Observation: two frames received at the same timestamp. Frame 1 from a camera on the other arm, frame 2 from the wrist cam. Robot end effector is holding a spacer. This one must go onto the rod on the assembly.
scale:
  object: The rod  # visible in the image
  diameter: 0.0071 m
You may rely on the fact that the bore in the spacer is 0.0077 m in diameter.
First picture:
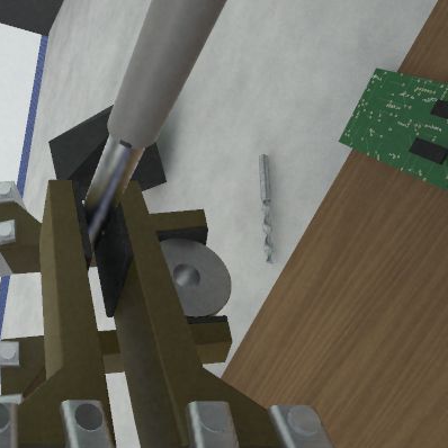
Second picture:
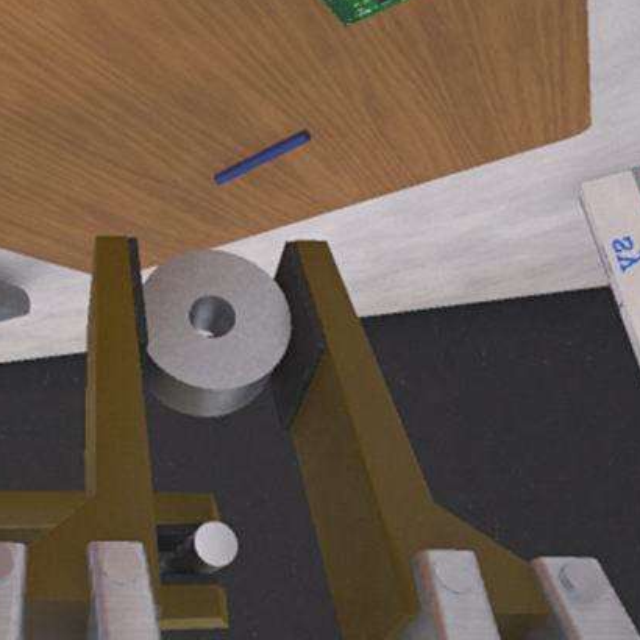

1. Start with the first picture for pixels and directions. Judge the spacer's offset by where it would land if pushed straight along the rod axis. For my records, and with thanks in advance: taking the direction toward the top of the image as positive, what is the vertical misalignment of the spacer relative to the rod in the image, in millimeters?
-1.0 mm

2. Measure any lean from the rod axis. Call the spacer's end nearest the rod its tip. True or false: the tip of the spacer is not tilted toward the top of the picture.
False

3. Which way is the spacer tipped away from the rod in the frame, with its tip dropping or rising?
rising
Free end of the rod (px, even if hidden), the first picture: (73, 266)
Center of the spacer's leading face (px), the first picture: (186, 275)
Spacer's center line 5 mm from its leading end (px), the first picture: (181, 283)
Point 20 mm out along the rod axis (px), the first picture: (62, 291)
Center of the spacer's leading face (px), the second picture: (200, 349)
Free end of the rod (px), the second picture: (216, 543)
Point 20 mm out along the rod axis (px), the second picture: (245, 522)
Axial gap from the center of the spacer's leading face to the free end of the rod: 4.2 mm
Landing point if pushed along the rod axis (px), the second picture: (196, 357)
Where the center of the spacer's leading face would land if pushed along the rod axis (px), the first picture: (191, 270)
